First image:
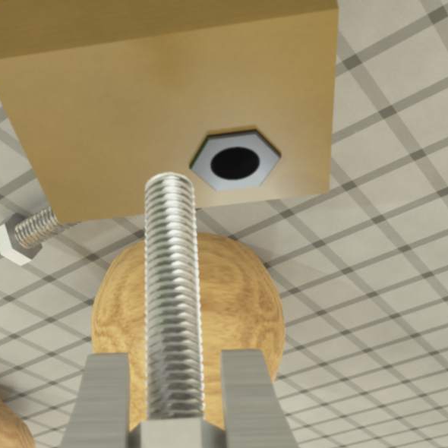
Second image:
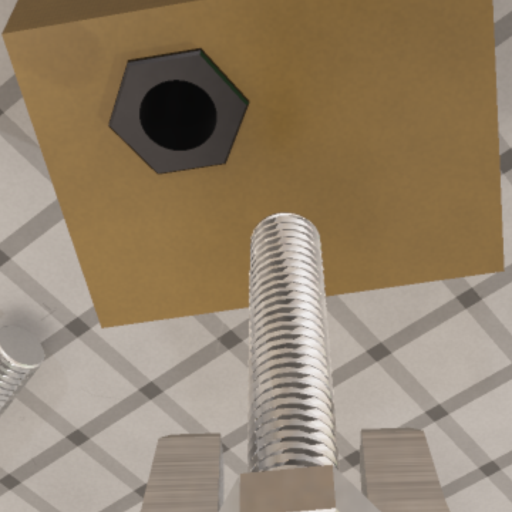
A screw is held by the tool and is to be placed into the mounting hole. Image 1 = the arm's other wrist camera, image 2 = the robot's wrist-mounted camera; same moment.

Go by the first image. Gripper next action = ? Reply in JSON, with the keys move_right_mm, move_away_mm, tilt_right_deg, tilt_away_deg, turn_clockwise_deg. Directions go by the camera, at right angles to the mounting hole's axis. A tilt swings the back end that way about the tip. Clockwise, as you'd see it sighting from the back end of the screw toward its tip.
{"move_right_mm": 14.1, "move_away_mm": 12.5, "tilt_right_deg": 0, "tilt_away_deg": 0, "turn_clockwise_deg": 0}
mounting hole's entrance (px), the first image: (235, 164)
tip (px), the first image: (169, 186)
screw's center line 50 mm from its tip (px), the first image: (175, 424)
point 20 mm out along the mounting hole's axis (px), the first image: (241, 236)
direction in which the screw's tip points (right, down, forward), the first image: [-0.01, -0.85, 0.52]
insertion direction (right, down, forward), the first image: [-0.02, -0.85, 0.52]
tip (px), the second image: (285, 240)
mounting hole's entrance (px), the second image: (178, 116)
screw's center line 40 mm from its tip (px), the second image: (292, 439)
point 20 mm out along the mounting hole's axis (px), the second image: (168, 186)
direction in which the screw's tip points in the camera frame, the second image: [-0.01, -0.62, 0.78]
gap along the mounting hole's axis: 15.8 mm
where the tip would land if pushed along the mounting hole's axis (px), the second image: (283, 183)
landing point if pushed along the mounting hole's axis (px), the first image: (167, 129)
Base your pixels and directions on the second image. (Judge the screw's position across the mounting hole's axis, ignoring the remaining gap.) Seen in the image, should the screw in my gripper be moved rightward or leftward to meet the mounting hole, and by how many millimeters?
Leftward, 15.9 mm
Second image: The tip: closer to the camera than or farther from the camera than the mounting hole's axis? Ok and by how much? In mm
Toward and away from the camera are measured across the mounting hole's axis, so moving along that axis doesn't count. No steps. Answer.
farther, 10.2 mm
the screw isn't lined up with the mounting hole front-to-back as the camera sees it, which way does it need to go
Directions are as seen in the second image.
forward, toward the camera
